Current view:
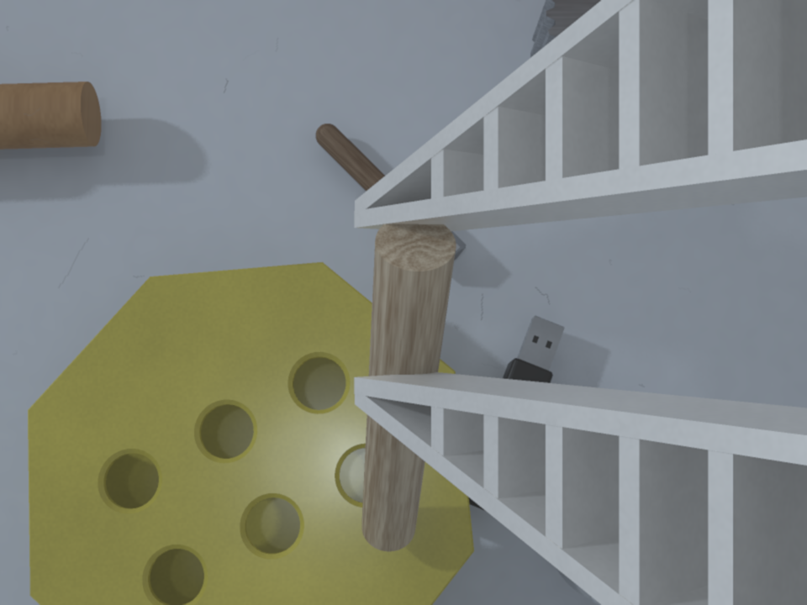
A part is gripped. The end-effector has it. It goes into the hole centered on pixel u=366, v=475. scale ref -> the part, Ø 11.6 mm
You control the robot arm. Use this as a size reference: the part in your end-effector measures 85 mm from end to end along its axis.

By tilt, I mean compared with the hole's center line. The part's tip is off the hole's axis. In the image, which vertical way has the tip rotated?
Down
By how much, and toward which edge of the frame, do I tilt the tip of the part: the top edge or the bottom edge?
31° toward the top edge
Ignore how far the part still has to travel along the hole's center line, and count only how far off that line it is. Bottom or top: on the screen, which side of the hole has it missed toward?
bottom
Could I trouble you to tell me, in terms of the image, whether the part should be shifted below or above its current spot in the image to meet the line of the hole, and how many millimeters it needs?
Above, 11 mm
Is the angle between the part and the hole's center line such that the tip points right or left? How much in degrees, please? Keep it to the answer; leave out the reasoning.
Left, 2 degrees
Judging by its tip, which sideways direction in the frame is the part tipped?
Left
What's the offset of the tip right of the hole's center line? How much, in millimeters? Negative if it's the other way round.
+5
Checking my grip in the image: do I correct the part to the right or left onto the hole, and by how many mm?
Left, 5 mm
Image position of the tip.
(388, 526)
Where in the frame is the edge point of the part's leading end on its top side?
(387, 502)
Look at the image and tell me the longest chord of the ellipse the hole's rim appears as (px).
56 px
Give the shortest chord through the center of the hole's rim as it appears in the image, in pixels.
54 px
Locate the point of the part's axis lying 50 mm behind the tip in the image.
(401, 387)
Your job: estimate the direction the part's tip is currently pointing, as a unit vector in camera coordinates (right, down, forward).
[-0.06, 0.67, 0.74]
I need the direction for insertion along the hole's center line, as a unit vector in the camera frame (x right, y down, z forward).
[-0.03, 0.19, 0.98]
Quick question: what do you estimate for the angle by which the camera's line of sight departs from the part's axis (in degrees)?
28 degrees
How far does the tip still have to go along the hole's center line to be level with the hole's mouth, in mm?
Unclear when looking along the axis: probably 0 to 8 mm. A side view would help.
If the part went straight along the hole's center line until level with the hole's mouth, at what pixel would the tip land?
(388, 524)
